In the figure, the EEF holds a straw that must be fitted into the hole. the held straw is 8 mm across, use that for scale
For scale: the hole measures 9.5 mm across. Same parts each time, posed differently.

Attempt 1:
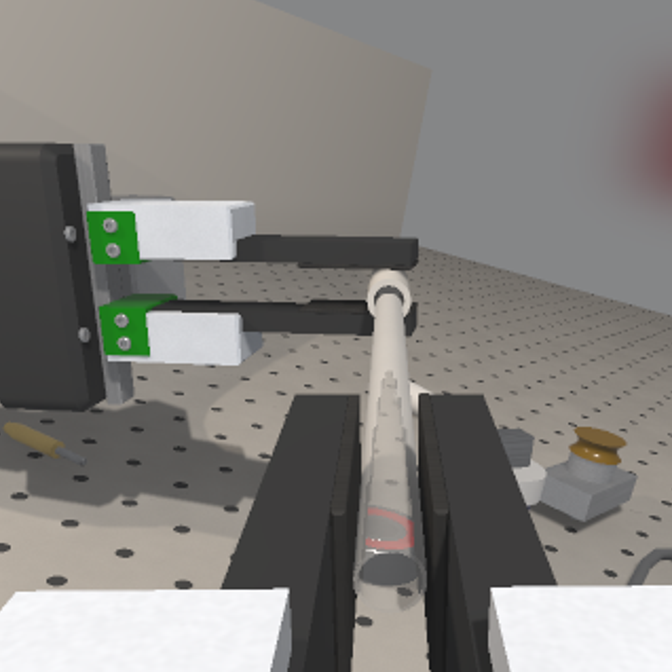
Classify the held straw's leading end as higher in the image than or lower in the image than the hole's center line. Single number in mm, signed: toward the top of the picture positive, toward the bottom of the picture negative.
0.0

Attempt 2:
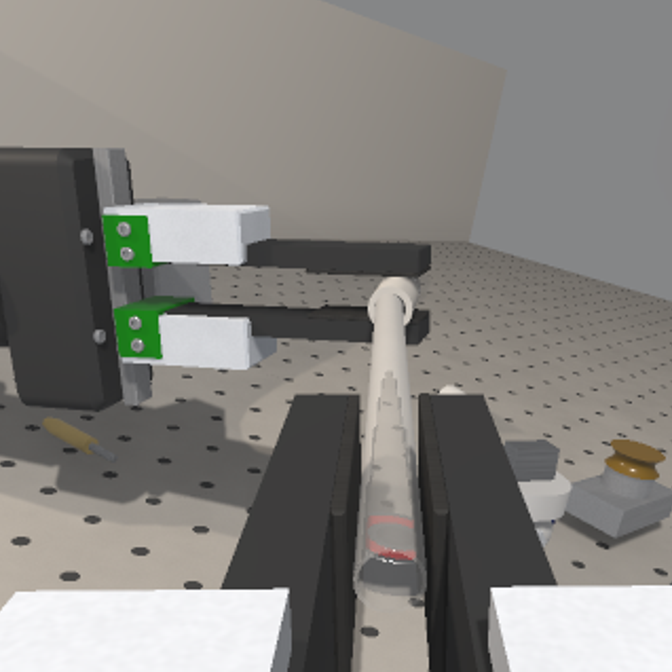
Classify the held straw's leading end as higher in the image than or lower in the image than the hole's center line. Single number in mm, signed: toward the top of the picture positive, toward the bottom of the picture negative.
+1.4

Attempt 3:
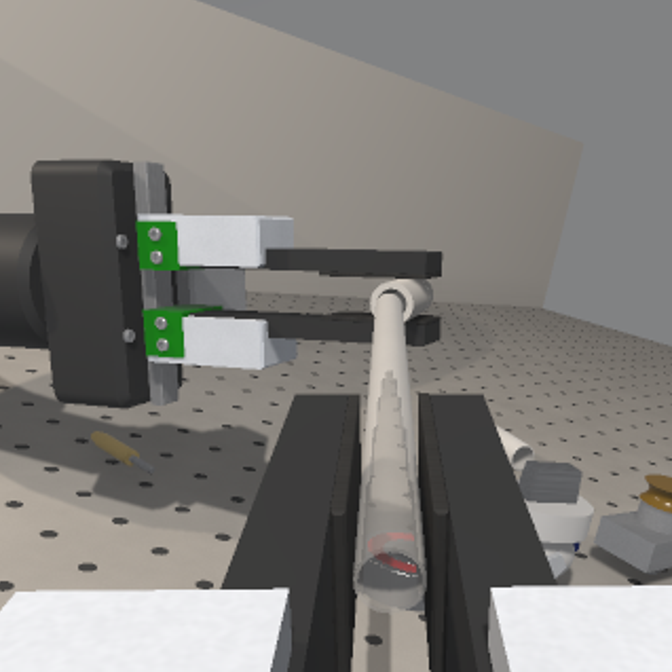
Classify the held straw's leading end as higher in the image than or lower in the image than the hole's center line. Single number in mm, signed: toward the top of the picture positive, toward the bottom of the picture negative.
+0.2

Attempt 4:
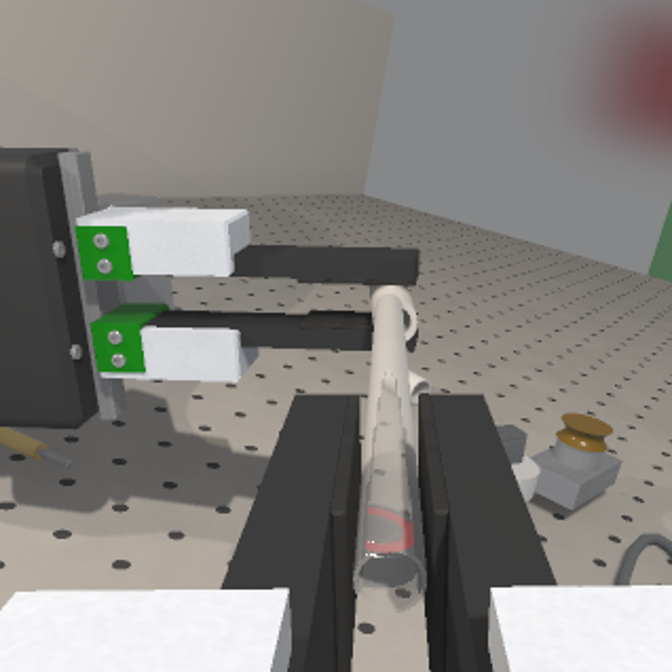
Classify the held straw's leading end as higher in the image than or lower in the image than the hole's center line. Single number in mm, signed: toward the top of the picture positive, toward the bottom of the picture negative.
+5.5

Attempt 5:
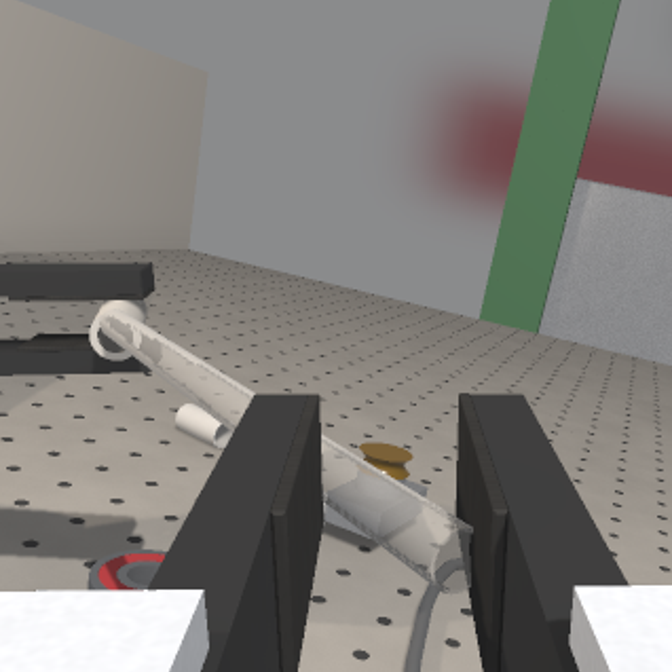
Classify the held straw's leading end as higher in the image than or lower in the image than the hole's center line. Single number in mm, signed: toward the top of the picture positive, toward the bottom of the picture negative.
+3.9

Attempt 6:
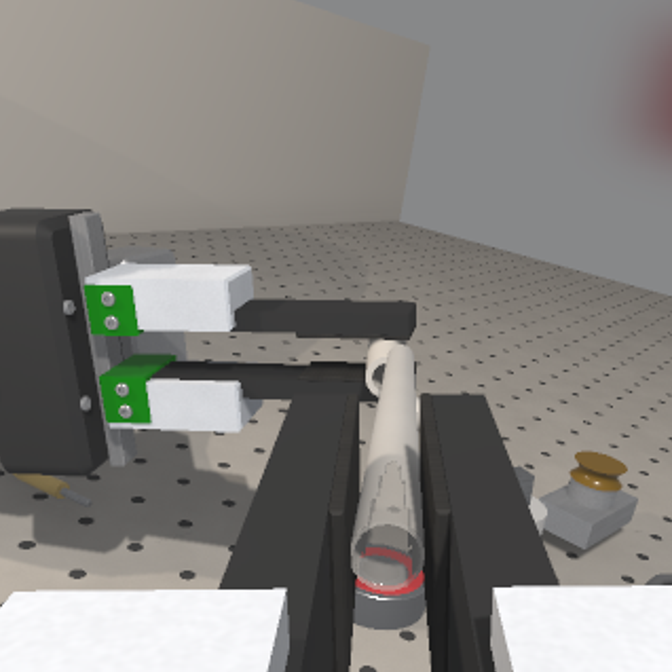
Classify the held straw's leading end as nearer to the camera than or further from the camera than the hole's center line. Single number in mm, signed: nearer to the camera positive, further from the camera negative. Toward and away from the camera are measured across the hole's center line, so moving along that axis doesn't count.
+7.4

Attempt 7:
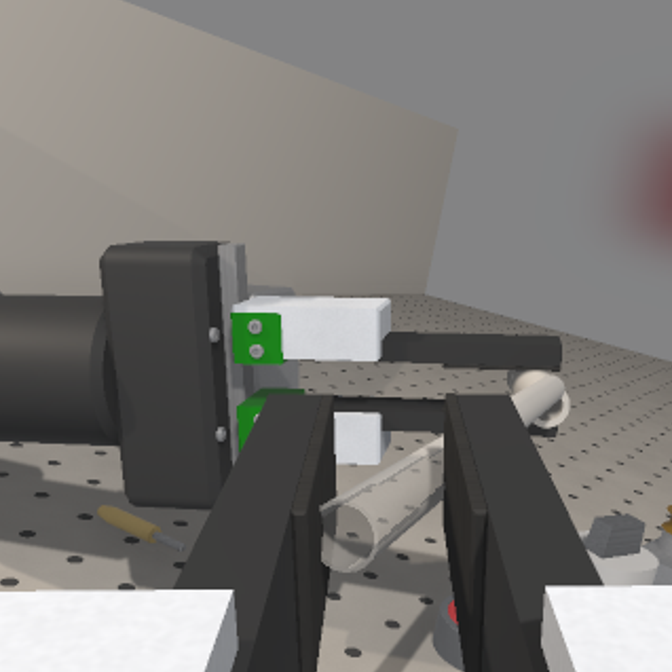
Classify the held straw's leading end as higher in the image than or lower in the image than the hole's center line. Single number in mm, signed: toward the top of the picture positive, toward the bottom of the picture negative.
+6.2
